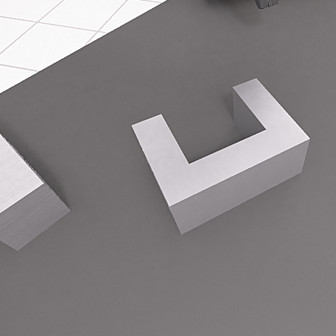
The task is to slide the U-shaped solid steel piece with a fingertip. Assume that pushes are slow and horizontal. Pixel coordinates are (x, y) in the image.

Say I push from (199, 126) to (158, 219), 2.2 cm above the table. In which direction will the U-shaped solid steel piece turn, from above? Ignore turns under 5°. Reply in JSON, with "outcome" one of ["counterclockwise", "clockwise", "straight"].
{"outcome": "counterclockwise"}
